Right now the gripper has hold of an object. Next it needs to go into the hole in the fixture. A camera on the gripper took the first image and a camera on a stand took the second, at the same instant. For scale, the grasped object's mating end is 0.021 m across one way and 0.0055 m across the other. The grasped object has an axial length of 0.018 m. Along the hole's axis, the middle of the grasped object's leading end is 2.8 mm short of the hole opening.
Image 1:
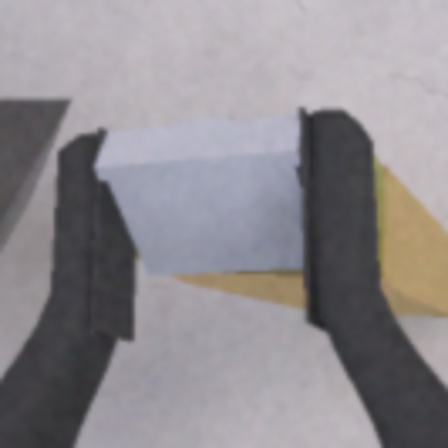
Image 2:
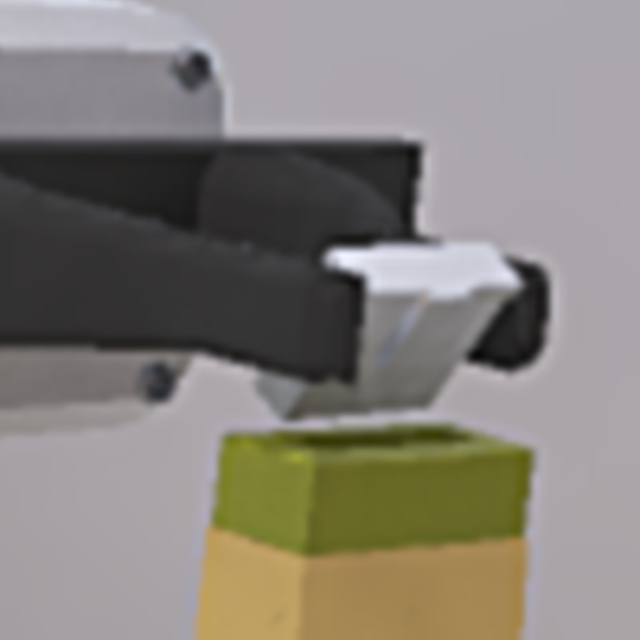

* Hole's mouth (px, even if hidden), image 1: (250, 204)
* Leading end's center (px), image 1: (237, 256)
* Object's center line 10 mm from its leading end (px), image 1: (216, 194)
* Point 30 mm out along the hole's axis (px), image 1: (162, 136)
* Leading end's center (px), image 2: (340, 398)
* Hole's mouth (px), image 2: (381, 439)
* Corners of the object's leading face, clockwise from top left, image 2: (249, 385), (397, 373), (427, 411), (280, 425)
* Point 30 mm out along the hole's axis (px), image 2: (415, 140)
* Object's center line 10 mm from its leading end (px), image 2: (388, 326)
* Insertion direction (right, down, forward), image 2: [-0.13, 0.98, 0.12]
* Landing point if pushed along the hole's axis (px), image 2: (337, 425)
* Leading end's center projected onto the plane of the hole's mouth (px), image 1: (244, 260)
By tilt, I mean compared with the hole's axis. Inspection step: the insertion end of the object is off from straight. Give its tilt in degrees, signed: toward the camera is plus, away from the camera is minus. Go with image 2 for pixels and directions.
-24°
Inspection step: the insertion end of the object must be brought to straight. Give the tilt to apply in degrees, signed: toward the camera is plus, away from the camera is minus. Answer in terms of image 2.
24°
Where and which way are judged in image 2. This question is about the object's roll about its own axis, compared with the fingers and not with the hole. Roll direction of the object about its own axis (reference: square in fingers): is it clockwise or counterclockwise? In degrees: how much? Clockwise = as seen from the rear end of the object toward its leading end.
0°
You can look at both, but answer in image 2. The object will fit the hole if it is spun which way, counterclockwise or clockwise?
clockwise
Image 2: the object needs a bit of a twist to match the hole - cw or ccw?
cw
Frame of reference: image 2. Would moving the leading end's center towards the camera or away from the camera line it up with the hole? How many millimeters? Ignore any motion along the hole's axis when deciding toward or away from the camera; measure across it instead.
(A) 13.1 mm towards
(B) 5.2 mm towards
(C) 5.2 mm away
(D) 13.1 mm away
B
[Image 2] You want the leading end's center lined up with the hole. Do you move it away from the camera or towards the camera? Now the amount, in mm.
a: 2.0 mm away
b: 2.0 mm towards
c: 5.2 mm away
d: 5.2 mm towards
d
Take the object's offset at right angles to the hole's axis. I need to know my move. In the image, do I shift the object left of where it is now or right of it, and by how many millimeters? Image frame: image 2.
Right of it, 4.5 mm
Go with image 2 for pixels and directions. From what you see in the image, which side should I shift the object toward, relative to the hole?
The right
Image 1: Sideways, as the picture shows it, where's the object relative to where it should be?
Too far left
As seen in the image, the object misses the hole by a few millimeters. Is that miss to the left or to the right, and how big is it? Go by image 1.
To the left, 0.8 mm
